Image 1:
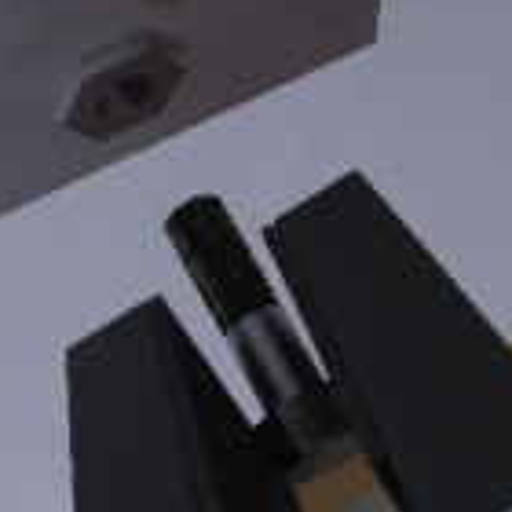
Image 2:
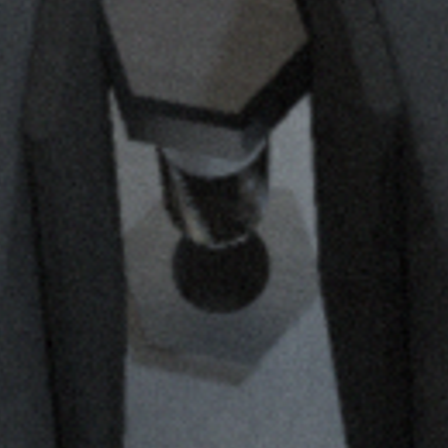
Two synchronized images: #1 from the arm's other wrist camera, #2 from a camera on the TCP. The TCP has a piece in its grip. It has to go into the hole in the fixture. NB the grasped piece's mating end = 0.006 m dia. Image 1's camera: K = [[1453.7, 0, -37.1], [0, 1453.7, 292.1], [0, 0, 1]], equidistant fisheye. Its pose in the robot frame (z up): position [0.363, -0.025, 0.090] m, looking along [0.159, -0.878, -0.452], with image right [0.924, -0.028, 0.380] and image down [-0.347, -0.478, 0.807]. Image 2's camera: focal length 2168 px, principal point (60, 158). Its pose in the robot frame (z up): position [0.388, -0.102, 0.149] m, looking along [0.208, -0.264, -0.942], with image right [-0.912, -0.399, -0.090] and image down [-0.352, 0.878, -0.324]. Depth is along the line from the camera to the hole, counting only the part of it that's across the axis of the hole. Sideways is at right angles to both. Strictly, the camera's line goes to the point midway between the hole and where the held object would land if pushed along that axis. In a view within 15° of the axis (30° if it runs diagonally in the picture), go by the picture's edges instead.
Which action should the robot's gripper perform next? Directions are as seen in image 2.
It's lined up and straight, so guide it straight in.
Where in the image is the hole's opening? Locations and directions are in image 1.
(124, 97)
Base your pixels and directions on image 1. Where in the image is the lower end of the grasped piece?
(191, 212)
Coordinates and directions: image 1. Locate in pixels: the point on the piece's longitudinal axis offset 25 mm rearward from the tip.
(324, 451)
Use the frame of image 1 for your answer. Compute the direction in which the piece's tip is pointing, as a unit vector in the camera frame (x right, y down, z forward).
[-0.38, -0.81, 0.45]
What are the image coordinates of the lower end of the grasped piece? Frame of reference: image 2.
(216, 197)
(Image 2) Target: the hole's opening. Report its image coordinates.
(220, 265)
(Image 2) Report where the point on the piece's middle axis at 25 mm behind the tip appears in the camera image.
(204, 25)
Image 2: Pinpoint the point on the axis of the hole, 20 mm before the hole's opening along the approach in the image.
(213, 161)
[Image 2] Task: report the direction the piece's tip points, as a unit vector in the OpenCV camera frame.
[0.09, 0.33, 0.94]
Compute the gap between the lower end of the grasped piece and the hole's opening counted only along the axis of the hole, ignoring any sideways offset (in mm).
13.8 mm
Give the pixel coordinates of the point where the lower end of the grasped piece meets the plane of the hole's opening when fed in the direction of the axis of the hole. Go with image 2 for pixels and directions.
(221, 266)
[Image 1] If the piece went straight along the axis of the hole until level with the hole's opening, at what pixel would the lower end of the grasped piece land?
(124, 97)
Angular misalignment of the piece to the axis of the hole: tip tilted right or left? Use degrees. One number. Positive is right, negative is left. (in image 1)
0
